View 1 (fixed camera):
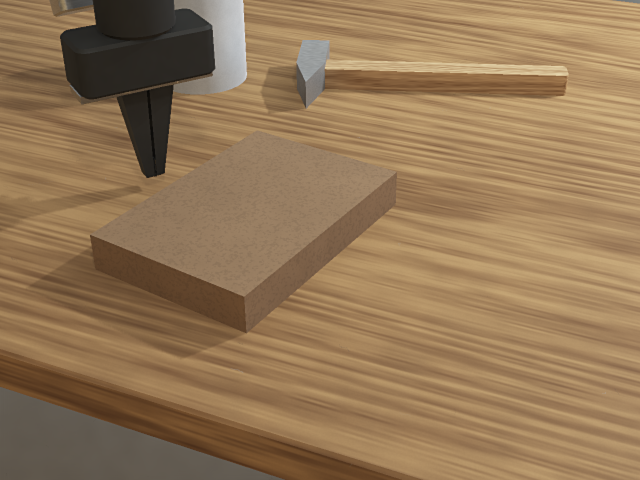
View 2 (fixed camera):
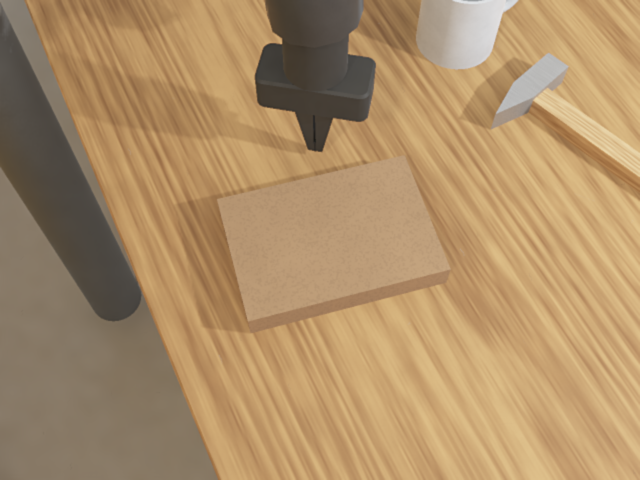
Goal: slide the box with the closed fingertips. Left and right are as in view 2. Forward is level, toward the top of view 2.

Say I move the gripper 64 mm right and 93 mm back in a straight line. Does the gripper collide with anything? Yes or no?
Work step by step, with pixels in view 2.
Path of the gripper's tip: [316, 147] to [389, 235]
Height above the table: 10 mm to 10 mm
After 33 mm, a finger hits the box at [345, 168].
Answer: Yes
